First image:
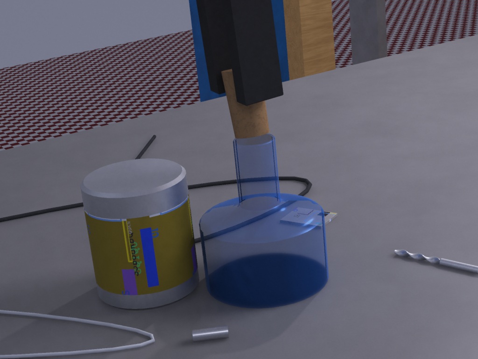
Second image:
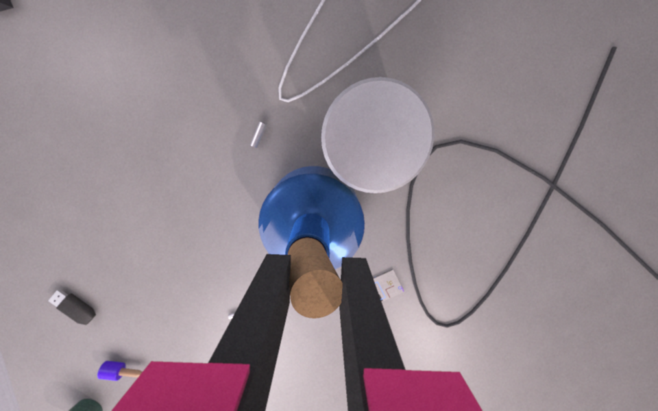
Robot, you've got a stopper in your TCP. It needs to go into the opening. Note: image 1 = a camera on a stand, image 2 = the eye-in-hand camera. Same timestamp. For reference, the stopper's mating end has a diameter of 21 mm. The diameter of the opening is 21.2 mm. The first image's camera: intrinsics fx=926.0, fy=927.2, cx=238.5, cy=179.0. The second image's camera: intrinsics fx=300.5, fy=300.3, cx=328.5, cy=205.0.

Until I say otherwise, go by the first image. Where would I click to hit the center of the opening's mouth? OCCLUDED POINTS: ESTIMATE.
[253, 139]
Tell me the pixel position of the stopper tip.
[252, 134]
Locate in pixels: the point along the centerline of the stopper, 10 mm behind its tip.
[249, 117]
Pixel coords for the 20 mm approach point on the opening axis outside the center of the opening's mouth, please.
[250, 105]
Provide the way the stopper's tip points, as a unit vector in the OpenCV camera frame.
[0.17, 0.97, 0.18]
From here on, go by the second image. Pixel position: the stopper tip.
[306, 255]
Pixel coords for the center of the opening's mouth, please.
[307, 254]
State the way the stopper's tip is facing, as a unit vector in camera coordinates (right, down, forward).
[-0.19, -0.26, 0.95]
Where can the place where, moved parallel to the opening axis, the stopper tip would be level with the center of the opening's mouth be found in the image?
[306, 253]
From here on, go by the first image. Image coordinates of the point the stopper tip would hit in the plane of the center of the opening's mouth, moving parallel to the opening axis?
[252, 139]
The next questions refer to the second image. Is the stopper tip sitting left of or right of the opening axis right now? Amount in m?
0.0005 m left
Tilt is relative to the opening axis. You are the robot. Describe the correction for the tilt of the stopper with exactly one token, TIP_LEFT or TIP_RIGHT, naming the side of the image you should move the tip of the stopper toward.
TIP_RIGHT
